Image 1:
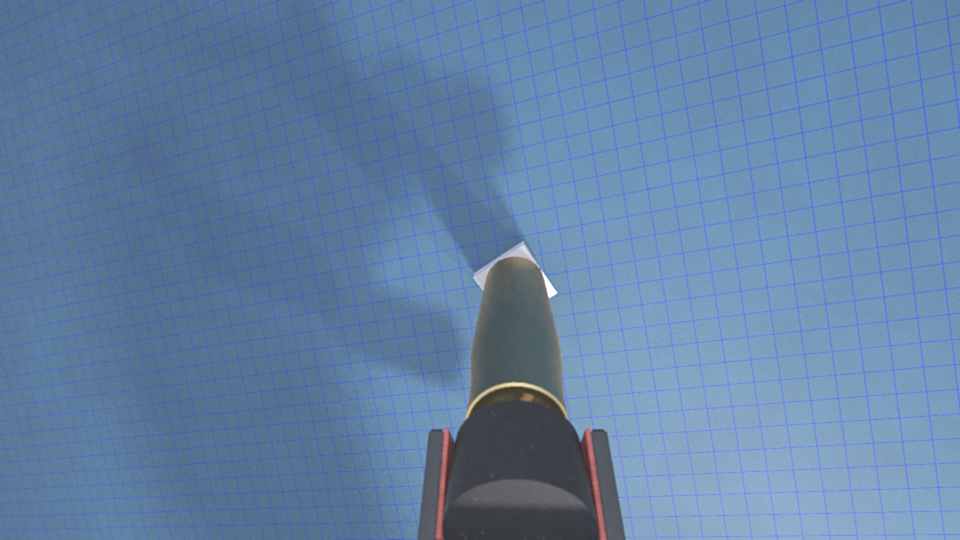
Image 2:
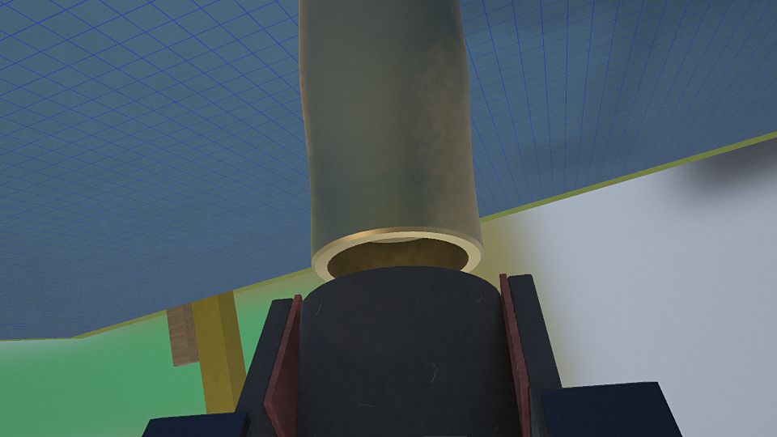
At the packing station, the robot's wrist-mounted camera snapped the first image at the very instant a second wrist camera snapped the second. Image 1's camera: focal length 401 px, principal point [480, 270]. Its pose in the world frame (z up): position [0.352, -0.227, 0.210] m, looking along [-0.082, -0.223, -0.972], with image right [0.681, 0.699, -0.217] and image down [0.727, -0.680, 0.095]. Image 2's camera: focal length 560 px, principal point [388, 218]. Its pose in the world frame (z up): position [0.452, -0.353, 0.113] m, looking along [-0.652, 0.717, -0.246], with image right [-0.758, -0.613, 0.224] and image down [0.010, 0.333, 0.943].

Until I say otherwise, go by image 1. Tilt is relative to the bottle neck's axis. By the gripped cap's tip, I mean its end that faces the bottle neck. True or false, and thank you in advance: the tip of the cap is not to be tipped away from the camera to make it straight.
False
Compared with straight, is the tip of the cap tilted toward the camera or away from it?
The tip is tilted 6° toward the camera.
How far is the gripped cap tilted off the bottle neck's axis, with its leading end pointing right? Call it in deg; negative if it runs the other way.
0
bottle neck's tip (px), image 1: [516, 429]
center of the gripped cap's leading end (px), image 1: [517, 449]
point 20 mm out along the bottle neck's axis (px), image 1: [517, 483]
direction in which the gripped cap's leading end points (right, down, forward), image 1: [0.07, -0.39, 0.92]
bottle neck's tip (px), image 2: [398, 265]
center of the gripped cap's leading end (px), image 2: [401, 308]
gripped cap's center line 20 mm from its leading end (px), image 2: [407, 428]
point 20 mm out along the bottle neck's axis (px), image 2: [406, 378]
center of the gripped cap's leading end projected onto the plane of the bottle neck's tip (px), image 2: [397, 265]
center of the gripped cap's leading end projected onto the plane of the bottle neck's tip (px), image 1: [516, 429]
